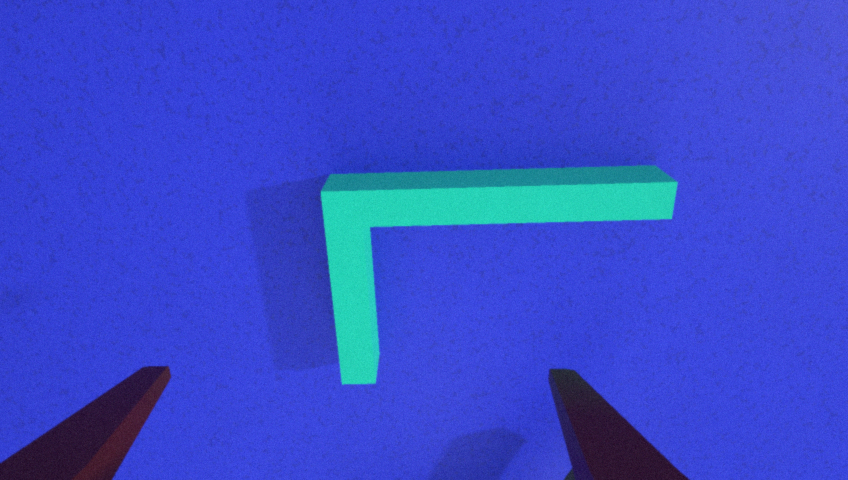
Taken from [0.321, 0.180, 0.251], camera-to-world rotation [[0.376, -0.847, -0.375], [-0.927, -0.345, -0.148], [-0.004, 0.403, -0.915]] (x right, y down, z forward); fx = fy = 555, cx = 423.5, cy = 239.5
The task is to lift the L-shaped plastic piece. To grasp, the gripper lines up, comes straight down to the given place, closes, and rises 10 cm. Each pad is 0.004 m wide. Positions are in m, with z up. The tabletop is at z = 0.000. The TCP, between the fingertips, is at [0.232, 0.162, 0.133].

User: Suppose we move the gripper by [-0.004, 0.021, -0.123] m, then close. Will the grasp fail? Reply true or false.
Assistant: true

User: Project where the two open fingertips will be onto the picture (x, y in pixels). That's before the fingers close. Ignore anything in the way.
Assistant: [236, 198] and [450, 200]
